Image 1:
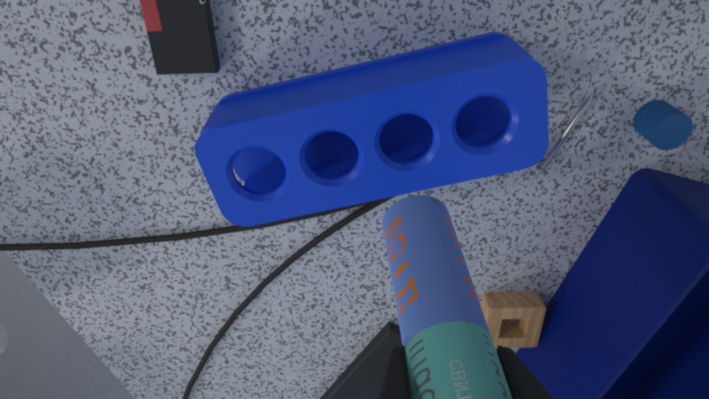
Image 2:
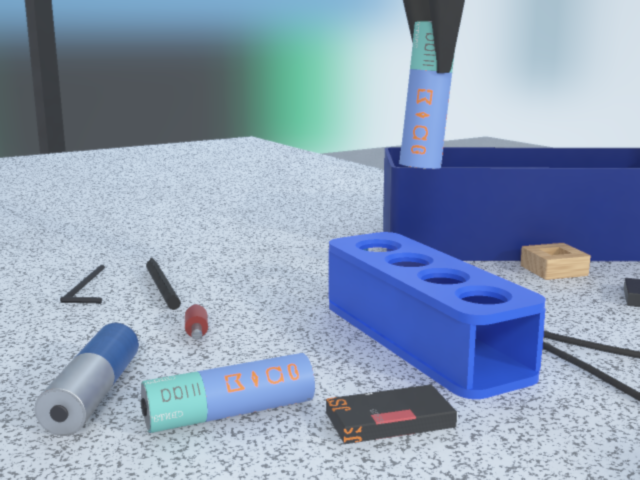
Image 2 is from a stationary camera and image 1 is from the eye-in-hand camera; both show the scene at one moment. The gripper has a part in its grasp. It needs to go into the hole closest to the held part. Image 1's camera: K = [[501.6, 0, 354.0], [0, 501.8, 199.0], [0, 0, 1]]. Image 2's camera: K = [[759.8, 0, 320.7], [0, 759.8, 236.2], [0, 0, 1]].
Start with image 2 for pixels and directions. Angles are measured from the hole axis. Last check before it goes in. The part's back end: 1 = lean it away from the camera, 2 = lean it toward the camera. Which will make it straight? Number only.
2
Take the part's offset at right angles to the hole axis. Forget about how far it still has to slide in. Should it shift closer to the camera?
No
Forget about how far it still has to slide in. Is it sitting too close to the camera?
Yes
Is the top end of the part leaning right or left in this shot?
Right.
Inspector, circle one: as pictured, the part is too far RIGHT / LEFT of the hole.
Right
